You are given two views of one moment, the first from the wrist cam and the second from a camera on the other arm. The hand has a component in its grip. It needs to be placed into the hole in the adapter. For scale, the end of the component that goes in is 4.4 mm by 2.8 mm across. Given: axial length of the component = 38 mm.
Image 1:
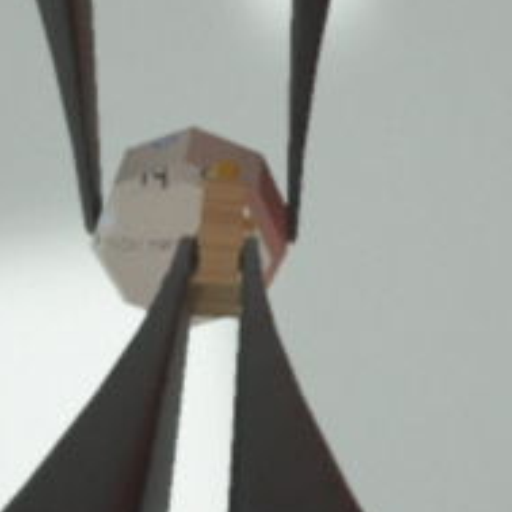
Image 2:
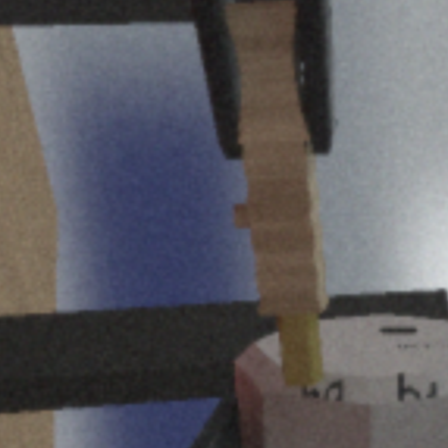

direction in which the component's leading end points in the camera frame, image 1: [-0.01, -0.58, 0.81]
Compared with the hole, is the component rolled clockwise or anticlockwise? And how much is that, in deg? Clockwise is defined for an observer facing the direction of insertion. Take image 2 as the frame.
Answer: Hard to tell from this view: somewhere between 10° clockwise and 22° anticlockwise. A closer look or another angle would help.
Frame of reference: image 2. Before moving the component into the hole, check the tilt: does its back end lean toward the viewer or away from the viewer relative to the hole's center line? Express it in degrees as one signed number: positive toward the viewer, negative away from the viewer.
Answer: 0
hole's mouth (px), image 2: x=398, y=331
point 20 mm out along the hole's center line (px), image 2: x=397, y=170
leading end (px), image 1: x=225, y=167
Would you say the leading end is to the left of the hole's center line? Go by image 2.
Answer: yes
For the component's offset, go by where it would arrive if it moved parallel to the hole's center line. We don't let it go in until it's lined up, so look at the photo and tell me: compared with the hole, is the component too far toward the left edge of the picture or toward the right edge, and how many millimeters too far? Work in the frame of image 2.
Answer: Toward the left edge, 11.4 mm
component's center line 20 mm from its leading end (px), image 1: x=221, y=230
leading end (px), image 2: x=301, y=382
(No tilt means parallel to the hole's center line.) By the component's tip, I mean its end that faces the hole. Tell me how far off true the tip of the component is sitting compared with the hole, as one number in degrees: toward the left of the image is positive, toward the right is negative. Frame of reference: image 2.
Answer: -3°
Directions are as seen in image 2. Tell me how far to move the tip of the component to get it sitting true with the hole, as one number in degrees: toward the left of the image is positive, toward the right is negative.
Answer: 3°
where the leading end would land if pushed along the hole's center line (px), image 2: x=302, y=385
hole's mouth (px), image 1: x=174, y=283
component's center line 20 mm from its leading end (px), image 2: x=283, y=193
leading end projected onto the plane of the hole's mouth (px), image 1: x=225, y=166
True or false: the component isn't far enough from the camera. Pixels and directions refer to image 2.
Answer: True
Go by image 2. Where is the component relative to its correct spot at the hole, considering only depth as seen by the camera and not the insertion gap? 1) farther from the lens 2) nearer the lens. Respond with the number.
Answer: 2
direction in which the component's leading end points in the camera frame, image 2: [0.06, 0.94, 0.34]
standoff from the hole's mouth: 0.3 mm
